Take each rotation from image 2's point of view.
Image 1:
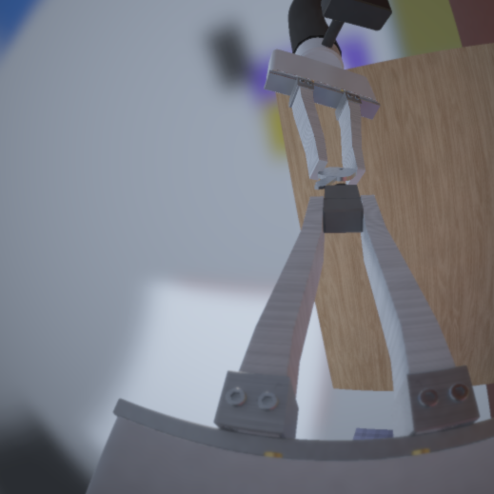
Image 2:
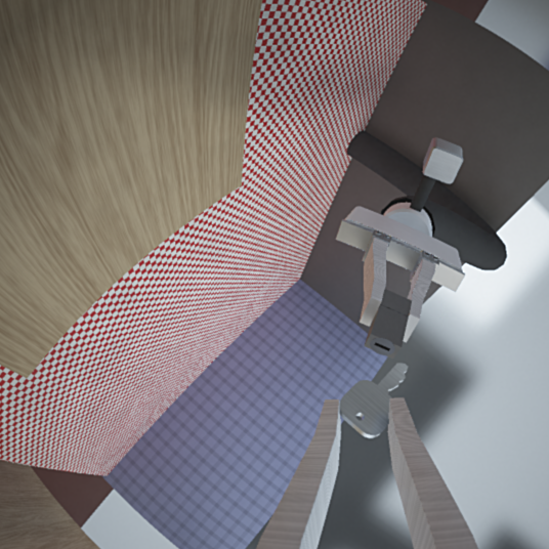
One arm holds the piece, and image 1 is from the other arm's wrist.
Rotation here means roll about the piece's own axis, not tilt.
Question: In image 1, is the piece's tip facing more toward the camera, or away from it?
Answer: toward
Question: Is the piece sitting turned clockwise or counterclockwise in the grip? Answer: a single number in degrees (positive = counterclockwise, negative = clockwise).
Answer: -21.4
